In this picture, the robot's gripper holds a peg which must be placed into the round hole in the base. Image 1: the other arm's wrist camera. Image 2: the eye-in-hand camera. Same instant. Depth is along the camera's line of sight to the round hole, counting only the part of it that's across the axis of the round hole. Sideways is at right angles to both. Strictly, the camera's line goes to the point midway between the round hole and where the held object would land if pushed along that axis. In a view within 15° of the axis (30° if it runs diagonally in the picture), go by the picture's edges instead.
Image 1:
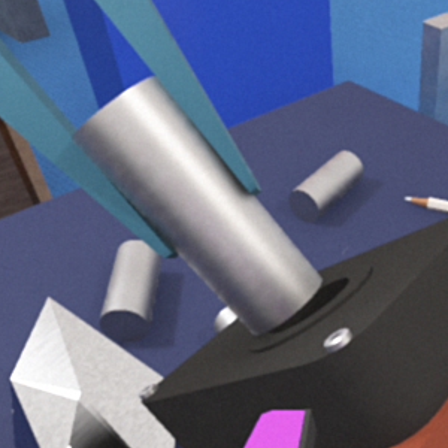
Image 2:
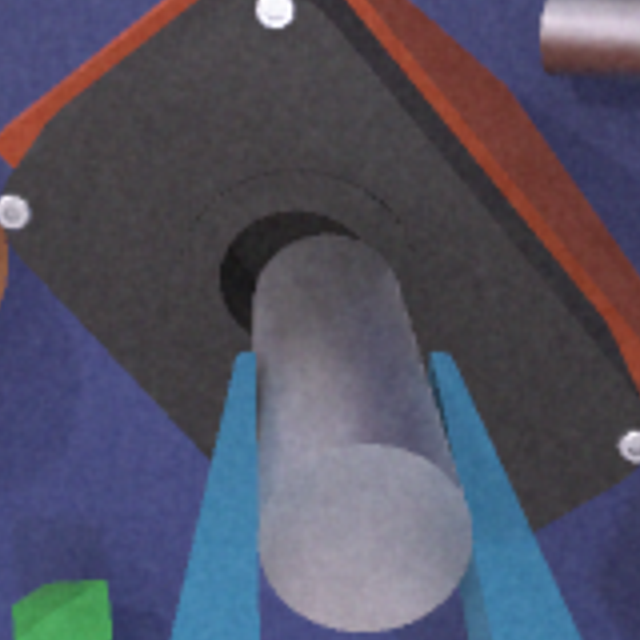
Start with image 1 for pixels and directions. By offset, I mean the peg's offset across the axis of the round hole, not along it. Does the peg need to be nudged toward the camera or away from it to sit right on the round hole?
Toward it
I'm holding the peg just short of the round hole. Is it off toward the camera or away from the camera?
It's off away from the camera.
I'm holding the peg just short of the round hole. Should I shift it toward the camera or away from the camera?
I should shift it toward the camera.
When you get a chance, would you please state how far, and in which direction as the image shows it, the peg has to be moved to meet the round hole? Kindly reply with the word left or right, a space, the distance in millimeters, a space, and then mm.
right 4.9 mm
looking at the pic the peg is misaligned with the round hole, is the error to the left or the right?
to the left
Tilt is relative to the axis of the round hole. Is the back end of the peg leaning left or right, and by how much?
Left, 5°
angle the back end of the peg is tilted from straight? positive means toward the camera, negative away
+4°
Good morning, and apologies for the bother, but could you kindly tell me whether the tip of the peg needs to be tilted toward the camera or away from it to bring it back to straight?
Toward
